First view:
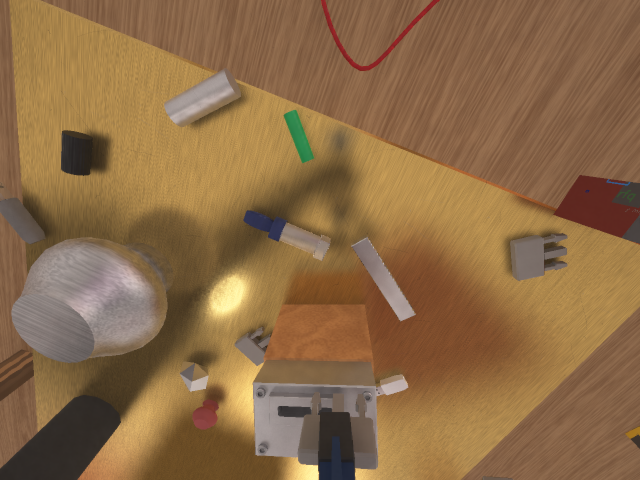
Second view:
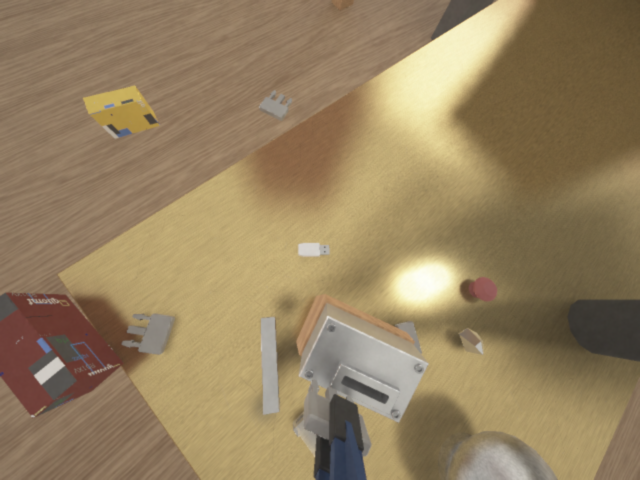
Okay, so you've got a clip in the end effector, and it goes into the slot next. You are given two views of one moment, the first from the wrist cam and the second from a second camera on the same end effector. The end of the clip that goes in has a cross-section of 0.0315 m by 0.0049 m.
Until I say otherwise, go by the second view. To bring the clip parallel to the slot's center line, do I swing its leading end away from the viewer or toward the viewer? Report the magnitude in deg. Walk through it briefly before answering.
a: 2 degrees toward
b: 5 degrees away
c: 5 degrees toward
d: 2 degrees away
If it were straight, the clip would be seen about 36° from end-on
It's seen about 31° from end-on
Its tail end leans 36 - 31 = 5° toward the viewer, so its leading end points away from the viewer
=> c
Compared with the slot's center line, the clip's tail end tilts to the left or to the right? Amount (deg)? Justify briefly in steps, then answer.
Leading end at (330, 391)
10 mm back along its center line: (332, 400)
If it were straight, that would be at (331, 402)
The difference has a component of 1.1 px to the right
At about 1.62 px/mm, that's 1.1 / 1.62 = 0.7 mm
Its tail end leans asin(0.7 / 10) = 4° that way, so its leading end points to the left
=> 4 degrees right
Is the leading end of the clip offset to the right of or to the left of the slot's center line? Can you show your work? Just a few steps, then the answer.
Leading end at (330, 391), slot at (365, 389)
Gap along the axis ≈ 0.5 mm
Pushed straight in, it lands at (330, 390)
Its miss has a component of 34.1 px to the left
Scale that way ≈ 1.51 px/mm
Offset = 34.1 / 1.51 = 22.6 mm
=> Left
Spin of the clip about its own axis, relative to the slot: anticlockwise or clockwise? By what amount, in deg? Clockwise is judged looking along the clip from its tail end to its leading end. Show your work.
Across its leading end, its midline runs from (311, 382) to (350, 400)
Matched to the slot, that would run from (311, 382) to (350, 400)
So it's rolled about 0°
=> 0 degrees
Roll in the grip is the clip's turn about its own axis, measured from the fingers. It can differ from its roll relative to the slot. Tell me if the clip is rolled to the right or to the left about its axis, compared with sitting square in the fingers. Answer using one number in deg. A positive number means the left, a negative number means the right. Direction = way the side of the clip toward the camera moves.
0
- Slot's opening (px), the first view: (304, 412)
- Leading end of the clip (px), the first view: (338, 396)
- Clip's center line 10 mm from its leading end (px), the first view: (338, 410)
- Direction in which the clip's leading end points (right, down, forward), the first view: [0.10, -0.13, 0.99]
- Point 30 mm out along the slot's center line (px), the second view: (376, 429)
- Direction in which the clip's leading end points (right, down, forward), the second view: [-0.05, 0.06, 1.00]
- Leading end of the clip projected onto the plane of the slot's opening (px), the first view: (338, 396)
